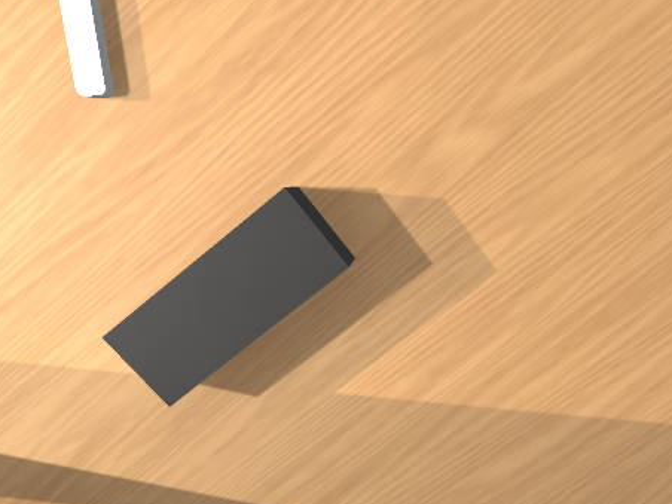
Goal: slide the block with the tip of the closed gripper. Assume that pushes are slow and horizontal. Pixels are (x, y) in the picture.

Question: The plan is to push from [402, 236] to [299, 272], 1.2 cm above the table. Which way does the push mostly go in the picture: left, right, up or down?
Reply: left

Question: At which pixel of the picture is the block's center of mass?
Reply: [234, 295]

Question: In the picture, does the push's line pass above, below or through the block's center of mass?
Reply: Through it

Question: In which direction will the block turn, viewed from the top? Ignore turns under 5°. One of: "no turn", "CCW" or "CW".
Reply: no turn
